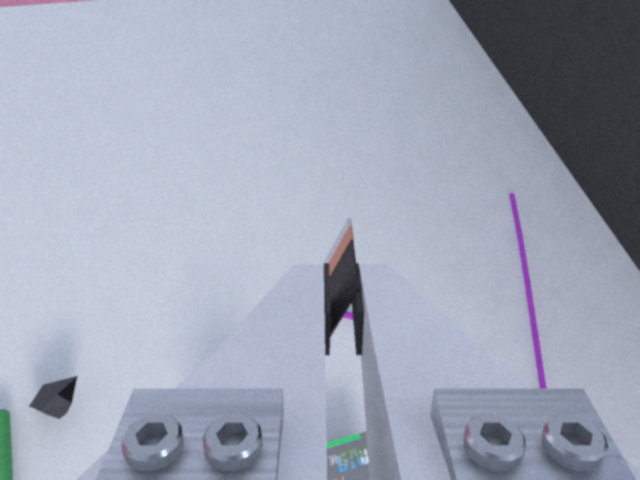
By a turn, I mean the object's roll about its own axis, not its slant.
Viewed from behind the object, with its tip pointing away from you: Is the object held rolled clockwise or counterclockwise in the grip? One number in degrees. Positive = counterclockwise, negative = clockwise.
-25
